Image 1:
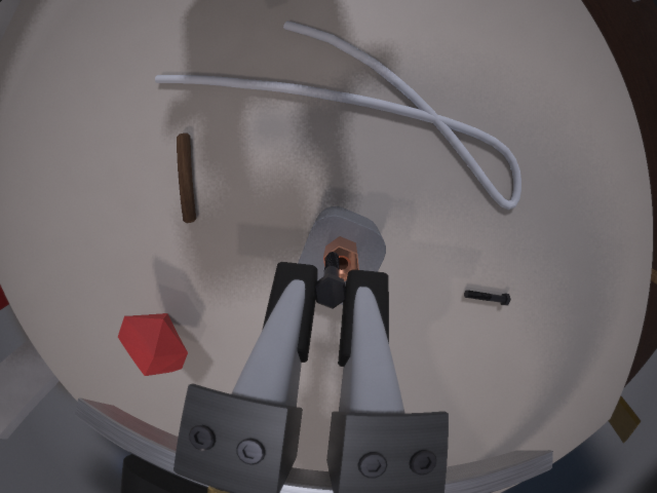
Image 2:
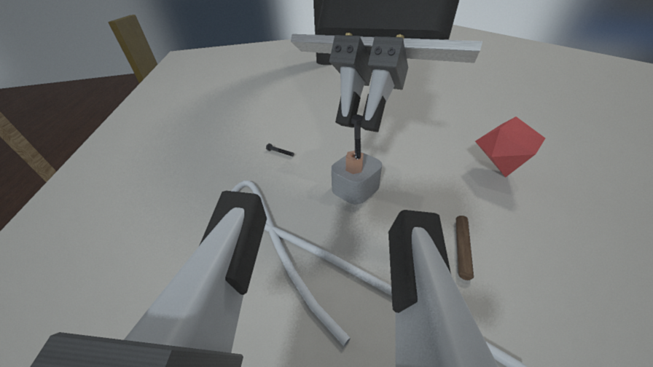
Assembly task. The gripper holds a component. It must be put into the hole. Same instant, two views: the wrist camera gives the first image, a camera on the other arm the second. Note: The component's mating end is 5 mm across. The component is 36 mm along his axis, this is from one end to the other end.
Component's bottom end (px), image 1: (332, 257)
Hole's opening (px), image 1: (341, 264)
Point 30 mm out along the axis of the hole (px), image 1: (340, 304)
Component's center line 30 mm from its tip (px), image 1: (330, 286)
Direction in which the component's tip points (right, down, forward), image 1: [0.03, -0.22, 0.97]
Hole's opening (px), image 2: (354, 154)
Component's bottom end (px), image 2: (357, 157)
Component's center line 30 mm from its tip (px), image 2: (357, 124)
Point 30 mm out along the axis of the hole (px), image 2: (355, 120)
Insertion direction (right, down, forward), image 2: [0.04, 0.76, 0.64]
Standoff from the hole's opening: 0 mm
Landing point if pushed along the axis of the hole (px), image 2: (357, 157)
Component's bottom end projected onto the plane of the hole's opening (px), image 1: (332, 257)

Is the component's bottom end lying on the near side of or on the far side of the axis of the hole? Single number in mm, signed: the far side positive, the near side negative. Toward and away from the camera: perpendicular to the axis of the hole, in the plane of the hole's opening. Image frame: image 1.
-3

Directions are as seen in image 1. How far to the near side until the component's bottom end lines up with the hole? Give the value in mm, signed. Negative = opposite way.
-3

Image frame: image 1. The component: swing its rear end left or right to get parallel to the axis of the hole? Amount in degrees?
Left, 1°

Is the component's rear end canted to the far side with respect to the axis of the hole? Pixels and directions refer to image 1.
No

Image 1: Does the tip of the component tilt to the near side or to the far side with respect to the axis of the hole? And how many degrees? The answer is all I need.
Far side, 6°
